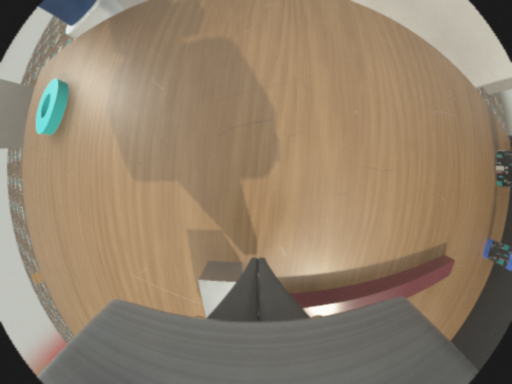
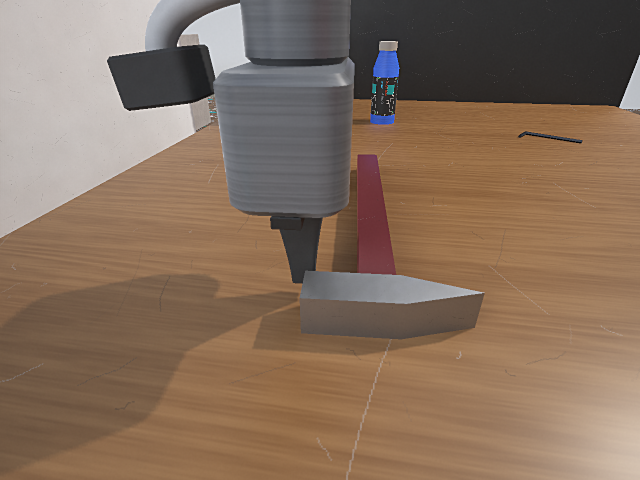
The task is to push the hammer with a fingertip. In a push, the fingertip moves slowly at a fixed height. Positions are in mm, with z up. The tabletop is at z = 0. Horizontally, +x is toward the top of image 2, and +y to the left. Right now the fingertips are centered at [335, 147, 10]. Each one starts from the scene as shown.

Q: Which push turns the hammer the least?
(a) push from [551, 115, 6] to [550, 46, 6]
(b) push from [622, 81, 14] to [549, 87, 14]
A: (b)
